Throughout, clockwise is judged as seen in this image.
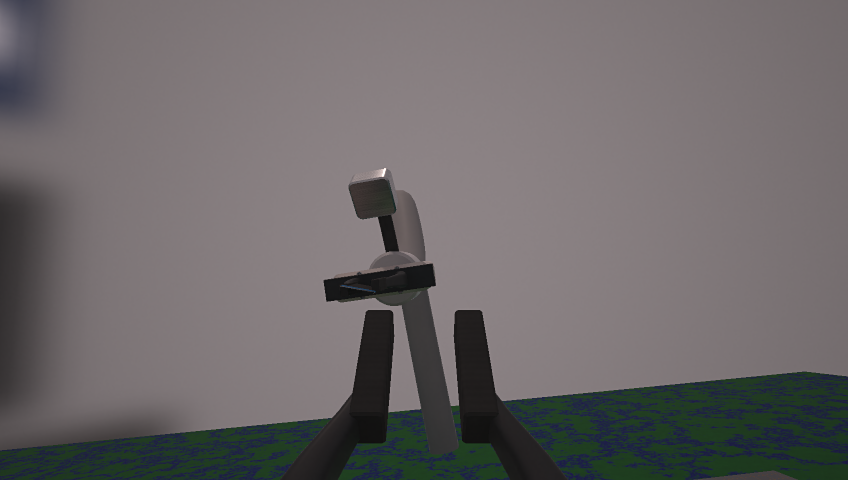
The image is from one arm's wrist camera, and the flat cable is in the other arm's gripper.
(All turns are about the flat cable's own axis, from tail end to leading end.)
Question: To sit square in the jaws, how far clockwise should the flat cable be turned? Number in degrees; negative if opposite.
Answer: -19
